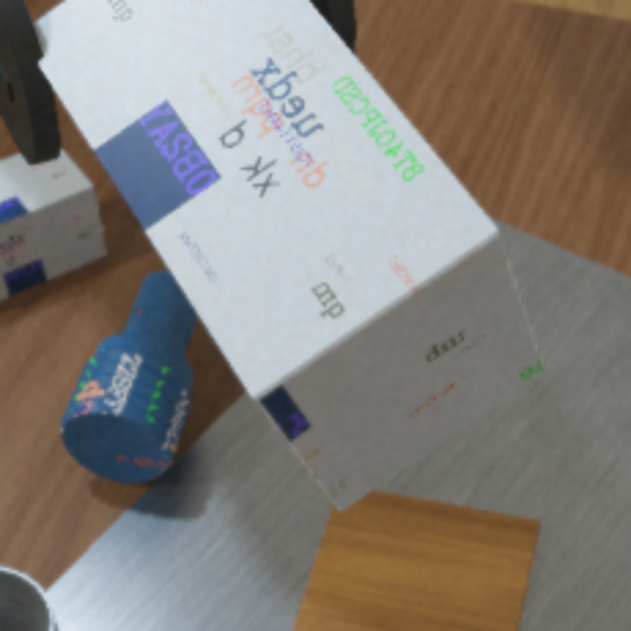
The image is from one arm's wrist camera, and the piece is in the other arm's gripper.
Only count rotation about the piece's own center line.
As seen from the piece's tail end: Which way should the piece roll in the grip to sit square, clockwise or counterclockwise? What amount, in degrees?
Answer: Counterclockwise, 23°
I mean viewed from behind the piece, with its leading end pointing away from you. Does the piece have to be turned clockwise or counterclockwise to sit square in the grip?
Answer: Counterclockwise
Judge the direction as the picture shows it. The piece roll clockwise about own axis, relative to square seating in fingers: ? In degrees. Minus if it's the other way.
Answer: -23
